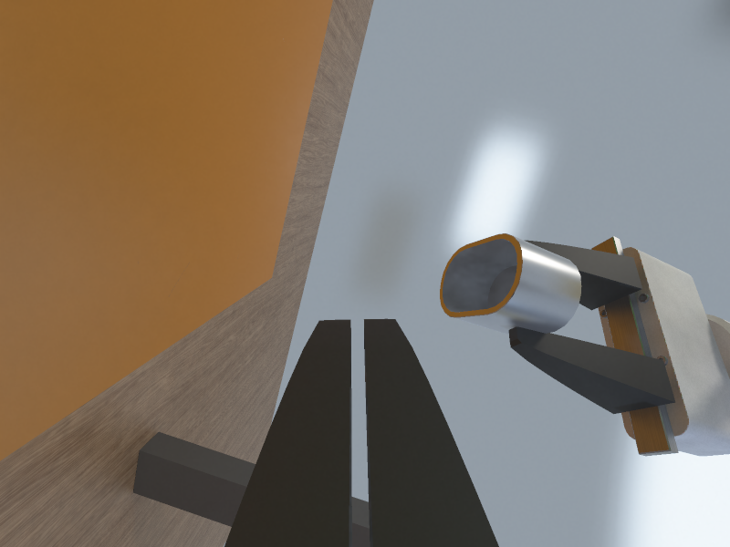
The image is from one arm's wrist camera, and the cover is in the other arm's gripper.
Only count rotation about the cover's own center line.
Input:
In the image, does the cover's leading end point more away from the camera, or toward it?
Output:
toward
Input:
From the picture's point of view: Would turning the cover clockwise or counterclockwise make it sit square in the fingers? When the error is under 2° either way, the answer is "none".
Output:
counterclockwise
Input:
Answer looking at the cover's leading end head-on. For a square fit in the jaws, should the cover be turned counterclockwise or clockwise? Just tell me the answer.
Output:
counterclockwise
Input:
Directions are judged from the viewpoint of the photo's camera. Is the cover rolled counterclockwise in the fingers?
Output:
no
